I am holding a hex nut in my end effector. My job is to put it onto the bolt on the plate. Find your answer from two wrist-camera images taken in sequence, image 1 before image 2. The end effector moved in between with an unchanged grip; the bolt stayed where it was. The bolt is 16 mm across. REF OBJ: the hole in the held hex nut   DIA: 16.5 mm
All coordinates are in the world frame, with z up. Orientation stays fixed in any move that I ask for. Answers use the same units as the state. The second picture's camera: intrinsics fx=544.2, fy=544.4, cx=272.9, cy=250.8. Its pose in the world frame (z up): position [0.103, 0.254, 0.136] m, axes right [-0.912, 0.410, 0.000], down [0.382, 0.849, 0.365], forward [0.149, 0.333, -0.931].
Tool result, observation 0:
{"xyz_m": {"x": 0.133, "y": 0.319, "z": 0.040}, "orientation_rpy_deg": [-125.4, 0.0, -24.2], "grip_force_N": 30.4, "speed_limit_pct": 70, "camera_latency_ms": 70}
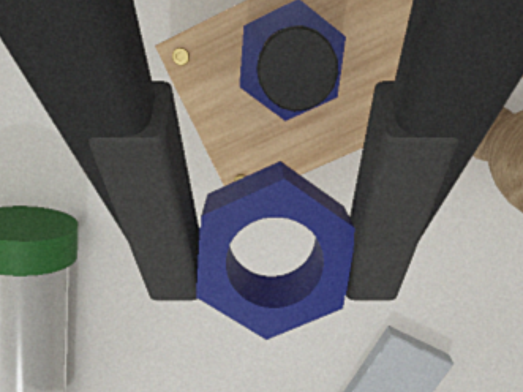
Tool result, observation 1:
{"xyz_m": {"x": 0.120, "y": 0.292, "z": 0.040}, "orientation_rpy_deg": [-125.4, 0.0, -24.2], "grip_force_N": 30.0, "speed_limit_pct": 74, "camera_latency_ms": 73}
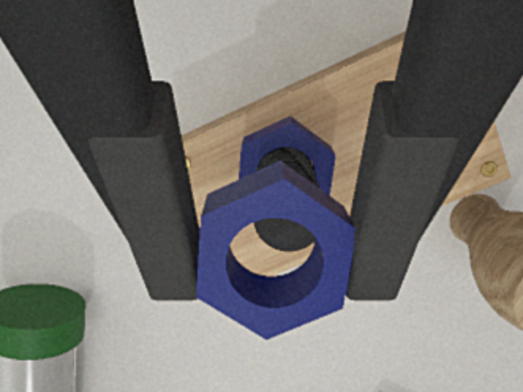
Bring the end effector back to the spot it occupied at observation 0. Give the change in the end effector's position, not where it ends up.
{"x": 0.013, "y": 0.027, "z": 0.000}
